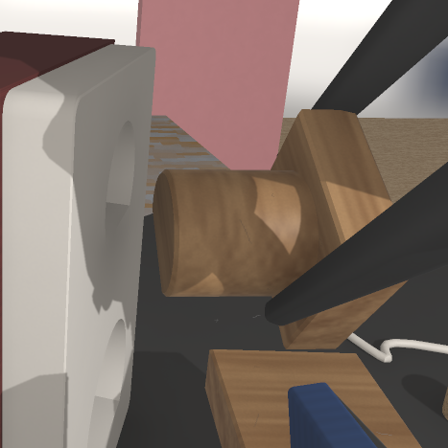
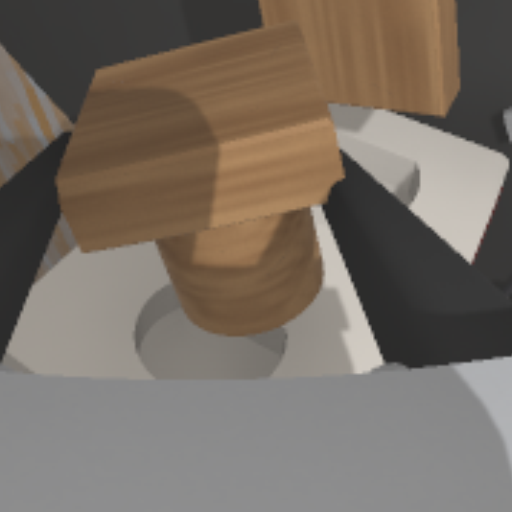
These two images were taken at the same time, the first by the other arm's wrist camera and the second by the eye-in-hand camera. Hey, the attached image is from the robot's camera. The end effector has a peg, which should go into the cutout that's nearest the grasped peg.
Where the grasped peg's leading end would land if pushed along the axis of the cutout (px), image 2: (248, 315)
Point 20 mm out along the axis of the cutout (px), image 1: (183, 195)
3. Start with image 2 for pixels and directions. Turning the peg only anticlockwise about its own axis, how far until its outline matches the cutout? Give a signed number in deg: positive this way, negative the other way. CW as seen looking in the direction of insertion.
-35
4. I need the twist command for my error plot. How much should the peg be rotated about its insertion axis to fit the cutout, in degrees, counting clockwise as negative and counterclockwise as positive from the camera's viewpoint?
-35°
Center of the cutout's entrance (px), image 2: (210, 332)
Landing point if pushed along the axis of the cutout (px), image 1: (115, 225)
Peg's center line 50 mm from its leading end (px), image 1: (315, 232)
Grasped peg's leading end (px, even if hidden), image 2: (252, 284)
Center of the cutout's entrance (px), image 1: (121, 186)
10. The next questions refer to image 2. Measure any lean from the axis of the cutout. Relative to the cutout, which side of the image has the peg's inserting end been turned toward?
Right
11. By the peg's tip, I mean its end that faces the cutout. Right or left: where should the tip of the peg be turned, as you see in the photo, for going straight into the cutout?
left
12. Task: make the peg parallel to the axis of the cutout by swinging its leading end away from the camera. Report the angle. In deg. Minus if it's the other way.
9
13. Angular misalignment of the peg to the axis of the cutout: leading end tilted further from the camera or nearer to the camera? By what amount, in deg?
Nearer, 9 degrees
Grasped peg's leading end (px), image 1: (161, 232)
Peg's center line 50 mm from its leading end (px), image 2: (203, 129)
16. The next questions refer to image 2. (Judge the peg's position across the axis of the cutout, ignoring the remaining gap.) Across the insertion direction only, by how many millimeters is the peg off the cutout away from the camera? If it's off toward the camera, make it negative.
+7 mm
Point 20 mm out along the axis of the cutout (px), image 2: (212, 291)
